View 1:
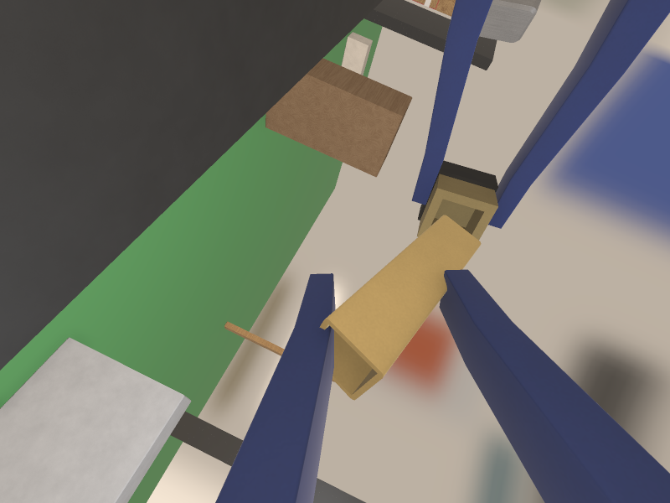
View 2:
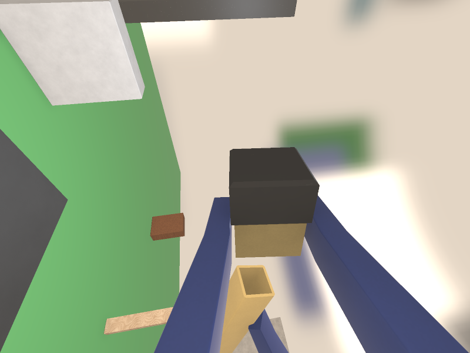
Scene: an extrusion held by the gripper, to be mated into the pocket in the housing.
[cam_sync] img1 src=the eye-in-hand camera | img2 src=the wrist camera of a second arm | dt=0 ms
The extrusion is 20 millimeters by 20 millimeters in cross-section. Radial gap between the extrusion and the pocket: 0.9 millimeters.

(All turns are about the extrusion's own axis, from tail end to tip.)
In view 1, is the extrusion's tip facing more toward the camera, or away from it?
Away
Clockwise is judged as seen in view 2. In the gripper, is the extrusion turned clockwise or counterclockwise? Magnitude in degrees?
29° counterclockwise
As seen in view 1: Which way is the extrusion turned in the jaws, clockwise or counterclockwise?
Clockwise
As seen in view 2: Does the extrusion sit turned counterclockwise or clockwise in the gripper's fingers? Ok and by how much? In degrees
29° counterclockwise
